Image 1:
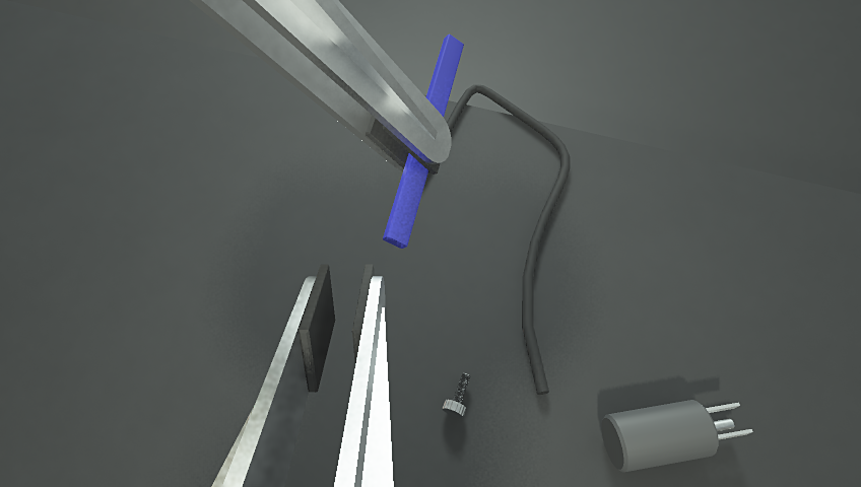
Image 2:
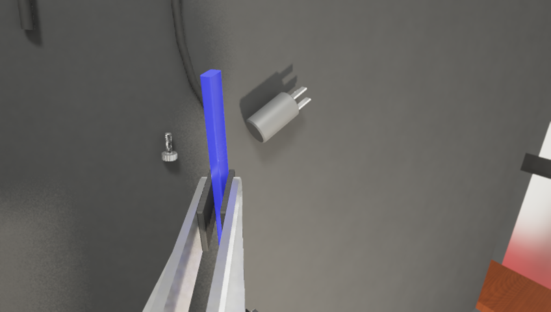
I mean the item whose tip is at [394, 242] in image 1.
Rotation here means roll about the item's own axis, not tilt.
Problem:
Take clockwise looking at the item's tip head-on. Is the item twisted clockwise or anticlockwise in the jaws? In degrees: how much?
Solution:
Anticlockwise, 18 degrees

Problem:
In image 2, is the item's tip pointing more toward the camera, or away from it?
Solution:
Away
